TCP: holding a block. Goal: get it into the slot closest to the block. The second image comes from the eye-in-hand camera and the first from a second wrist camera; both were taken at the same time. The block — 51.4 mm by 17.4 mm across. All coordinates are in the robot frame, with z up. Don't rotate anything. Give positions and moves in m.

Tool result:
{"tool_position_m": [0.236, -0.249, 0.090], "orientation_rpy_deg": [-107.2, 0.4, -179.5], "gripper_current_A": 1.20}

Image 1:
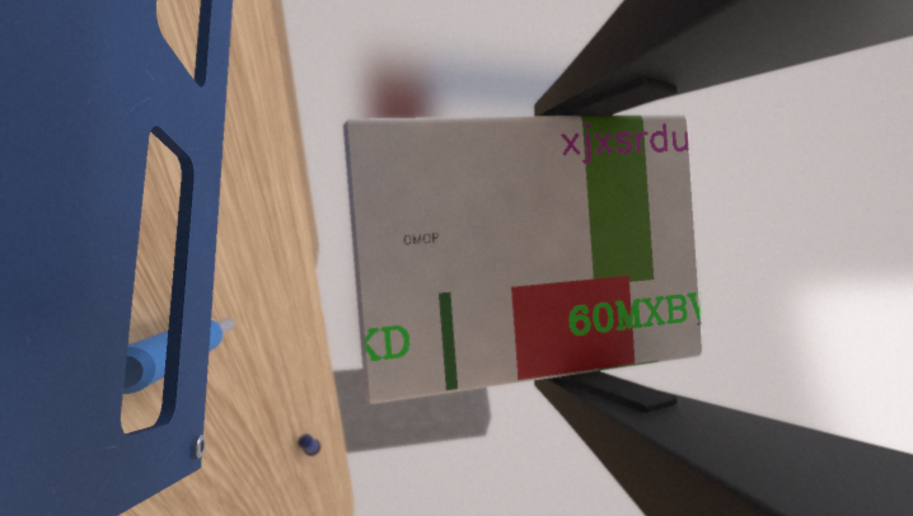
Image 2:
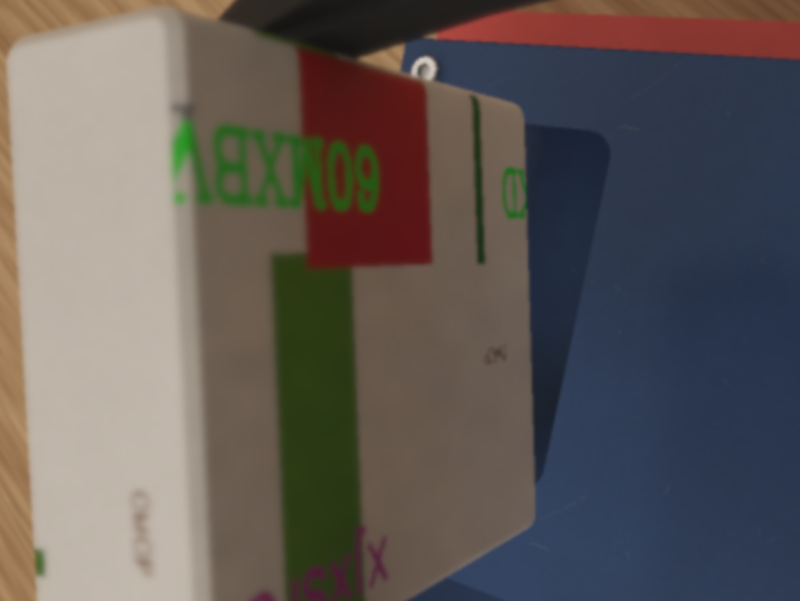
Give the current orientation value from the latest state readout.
[-107.2, 0.4, -179.5]
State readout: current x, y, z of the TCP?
[0.236, -0.249, 0.090]
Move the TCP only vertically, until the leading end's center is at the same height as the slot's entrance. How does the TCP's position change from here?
[0.000, 0.000, -0.036]
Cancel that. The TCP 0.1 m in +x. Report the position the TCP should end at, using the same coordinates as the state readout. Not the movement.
[0.336, -0.249, 0.090]
